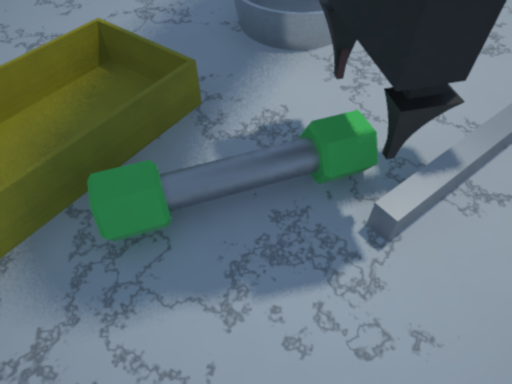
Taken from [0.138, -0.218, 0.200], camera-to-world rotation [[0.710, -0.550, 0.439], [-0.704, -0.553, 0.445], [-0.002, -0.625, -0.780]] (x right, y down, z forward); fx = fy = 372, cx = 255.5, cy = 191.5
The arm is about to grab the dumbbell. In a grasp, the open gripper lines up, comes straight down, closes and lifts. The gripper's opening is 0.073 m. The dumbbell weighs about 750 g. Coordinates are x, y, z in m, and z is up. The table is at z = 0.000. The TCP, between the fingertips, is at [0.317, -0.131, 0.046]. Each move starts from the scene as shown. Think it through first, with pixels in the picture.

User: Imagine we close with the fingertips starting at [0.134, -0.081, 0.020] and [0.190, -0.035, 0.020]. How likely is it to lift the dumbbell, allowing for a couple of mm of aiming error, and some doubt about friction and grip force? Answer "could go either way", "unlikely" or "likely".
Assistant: Open fingertips: [71, 264] and [117, 165]
Their height above the table: 0.020 m
Way in: clear.
The fingers overlap it by 0.020 m from their tips.
They meet a corner or a slope.
That's too steep for friction to hold.
Answer: unlikely

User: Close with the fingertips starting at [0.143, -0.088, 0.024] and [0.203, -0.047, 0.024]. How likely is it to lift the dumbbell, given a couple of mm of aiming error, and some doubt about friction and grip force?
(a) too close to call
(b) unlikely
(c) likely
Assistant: Open fingertips: [90, 257] and [142, 159]
Their height above the table: 0.024 m
Way in: clear.
The fingers overlap it by 0.015 m from their tips.
They meet a corner or a slope.
That's too steep for friction to hold.
Answer: b

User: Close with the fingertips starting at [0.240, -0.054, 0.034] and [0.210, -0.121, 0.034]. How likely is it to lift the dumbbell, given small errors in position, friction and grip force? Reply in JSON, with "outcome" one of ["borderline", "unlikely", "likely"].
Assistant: Open fingertips: [192, 126] and [225, 210]
Their height above the table: 0.034 m
Way in: clear.
Between the pads: nothing. They close 0.003 m short of it.
Answer: {"outcome": "unlikely"}
